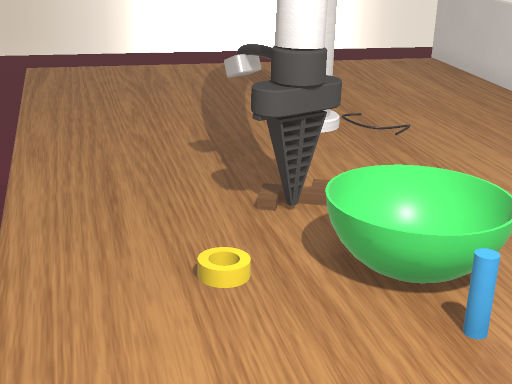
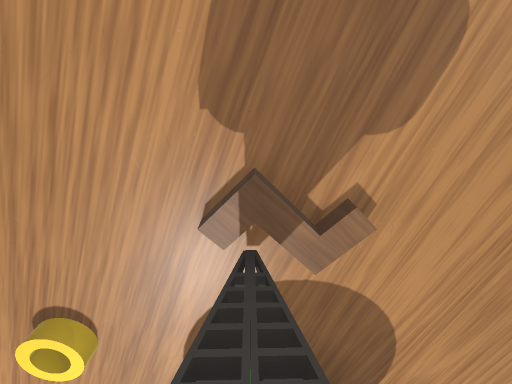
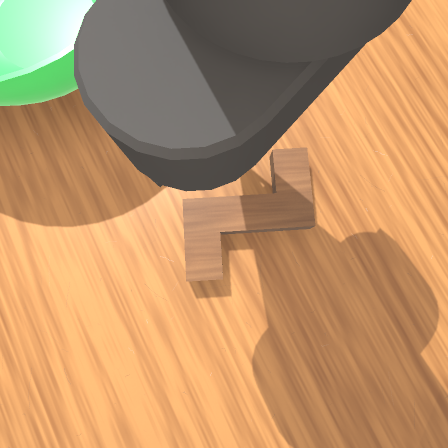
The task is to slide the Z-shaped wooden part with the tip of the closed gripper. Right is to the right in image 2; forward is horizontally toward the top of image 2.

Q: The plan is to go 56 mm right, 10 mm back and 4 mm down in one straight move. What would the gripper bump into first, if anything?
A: The Z-shaped wooden part
